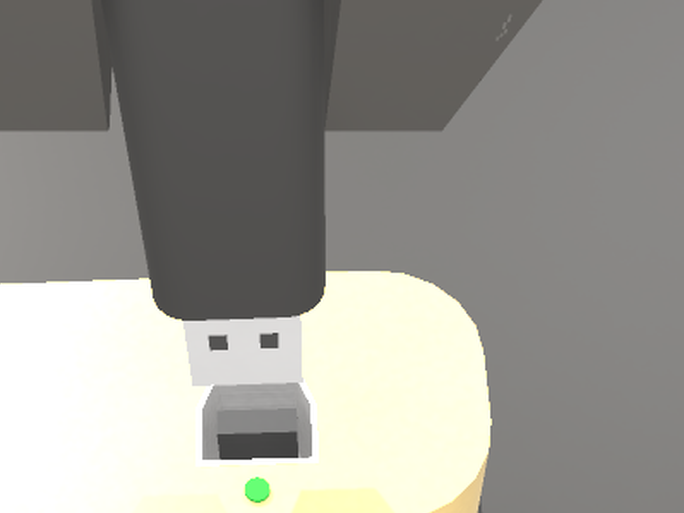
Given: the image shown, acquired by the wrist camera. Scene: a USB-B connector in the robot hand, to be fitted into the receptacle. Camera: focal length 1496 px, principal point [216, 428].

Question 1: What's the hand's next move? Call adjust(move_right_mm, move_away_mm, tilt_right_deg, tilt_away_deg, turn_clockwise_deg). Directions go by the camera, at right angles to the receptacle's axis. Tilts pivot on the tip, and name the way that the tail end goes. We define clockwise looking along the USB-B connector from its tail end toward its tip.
adjust(0.3, 0.1, 0, 0, 0)
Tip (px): [247, 344]
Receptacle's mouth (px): [256, 415]
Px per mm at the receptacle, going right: 12.6
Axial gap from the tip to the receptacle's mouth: 10.2 mm
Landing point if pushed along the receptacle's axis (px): [253, 416]
